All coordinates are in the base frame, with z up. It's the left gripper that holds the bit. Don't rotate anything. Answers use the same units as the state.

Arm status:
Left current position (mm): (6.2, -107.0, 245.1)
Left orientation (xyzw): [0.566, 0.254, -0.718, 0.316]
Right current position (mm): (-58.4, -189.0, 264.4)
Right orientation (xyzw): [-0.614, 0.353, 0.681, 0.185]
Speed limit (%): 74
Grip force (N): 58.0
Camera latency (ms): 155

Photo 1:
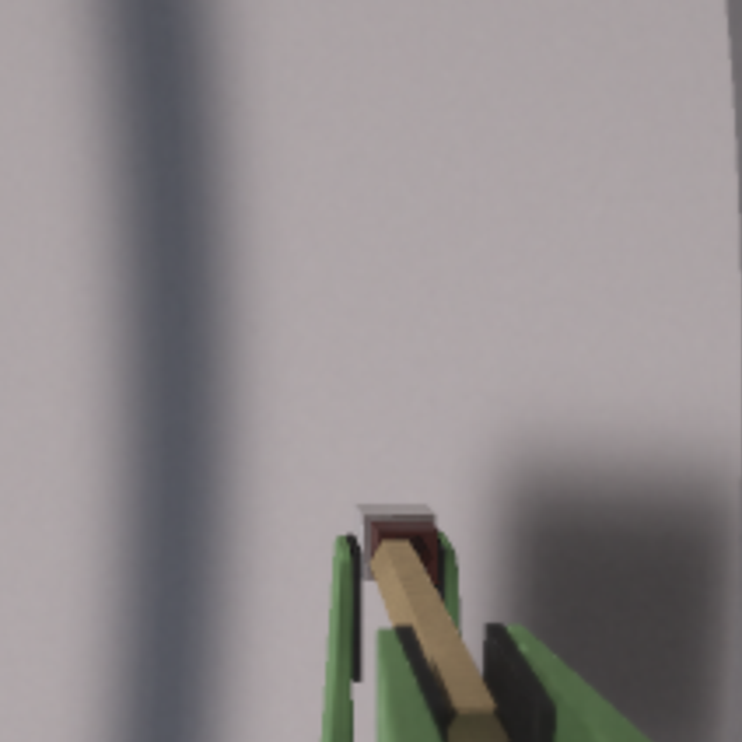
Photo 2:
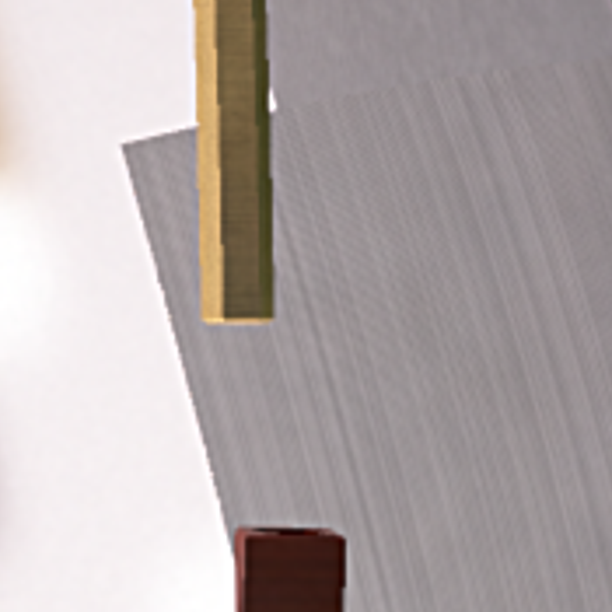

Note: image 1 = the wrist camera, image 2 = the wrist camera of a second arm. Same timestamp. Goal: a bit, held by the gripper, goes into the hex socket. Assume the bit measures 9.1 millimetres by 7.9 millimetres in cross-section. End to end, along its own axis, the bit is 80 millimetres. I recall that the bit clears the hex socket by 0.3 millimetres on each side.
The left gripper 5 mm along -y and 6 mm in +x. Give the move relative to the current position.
(6.0, -5.0, 0.0)
